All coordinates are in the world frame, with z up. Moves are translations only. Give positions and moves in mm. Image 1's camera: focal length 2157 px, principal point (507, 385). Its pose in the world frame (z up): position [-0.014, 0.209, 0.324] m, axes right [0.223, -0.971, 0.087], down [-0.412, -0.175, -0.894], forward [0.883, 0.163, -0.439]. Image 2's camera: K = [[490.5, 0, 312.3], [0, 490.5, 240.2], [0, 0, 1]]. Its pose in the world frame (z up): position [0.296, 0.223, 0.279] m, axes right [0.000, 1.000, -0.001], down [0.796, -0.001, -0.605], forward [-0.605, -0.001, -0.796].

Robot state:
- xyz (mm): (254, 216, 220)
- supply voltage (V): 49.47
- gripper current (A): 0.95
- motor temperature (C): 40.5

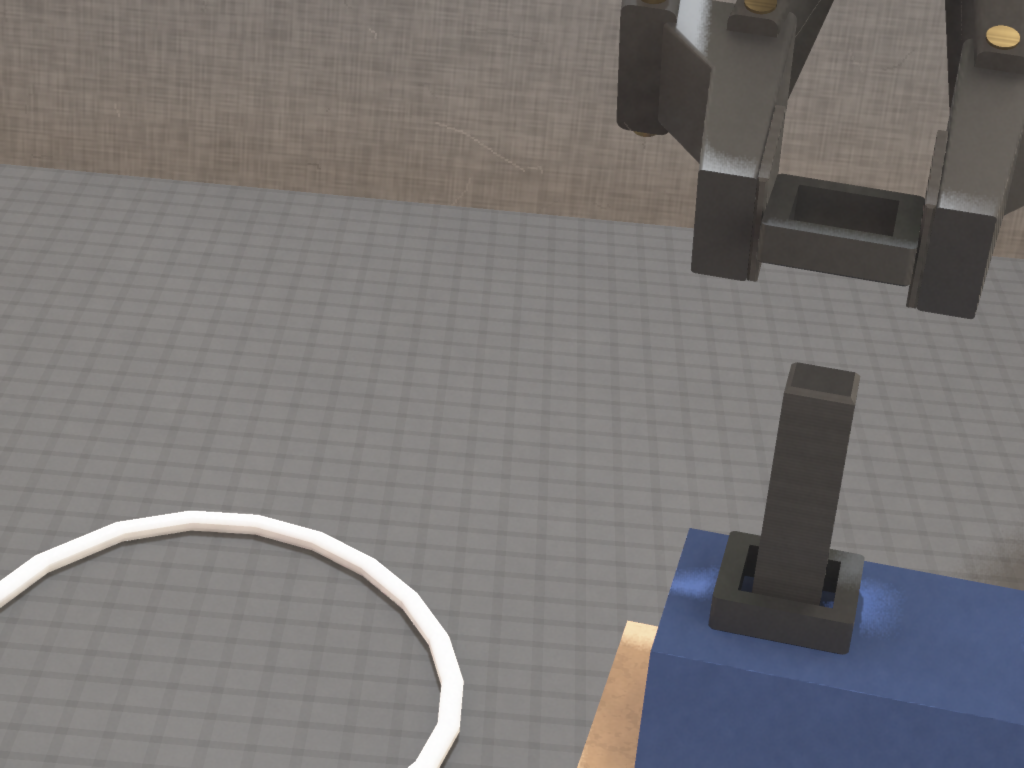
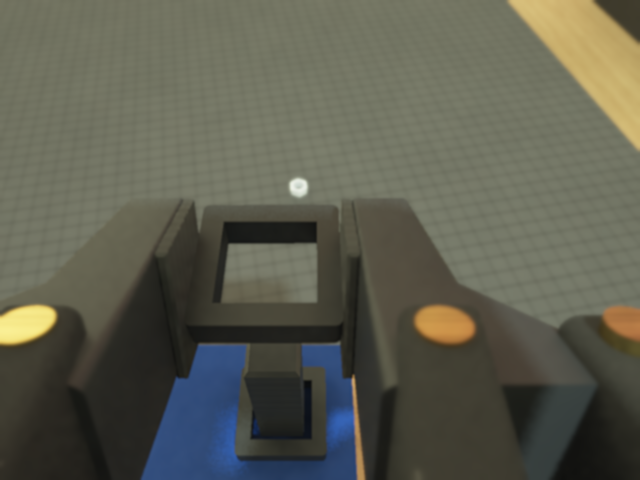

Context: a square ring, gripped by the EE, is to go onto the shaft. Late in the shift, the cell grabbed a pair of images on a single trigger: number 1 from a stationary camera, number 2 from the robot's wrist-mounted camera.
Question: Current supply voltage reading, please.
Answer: 49.47 V
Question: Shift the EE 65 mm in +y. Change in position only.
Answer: (0, 65, 0)
